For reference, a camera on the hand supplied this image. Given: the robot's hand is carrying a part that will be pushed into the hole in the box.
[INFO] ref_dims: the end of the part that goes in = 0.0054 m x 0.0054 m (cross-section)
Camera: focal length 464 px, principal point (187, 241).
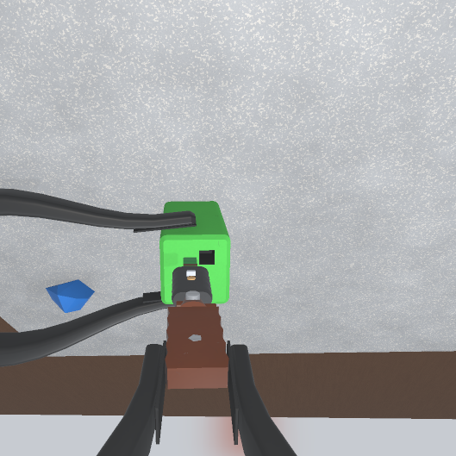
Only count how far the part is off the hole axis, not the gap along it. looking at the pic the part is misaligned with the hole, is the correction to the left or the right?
to the right
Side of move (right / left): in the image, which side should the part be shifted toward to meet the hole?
Right
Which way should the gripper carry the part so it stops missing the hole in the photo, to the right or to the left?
It should carry it to the right.
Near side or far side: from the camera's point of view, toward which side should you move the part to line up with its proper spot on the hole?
Far side
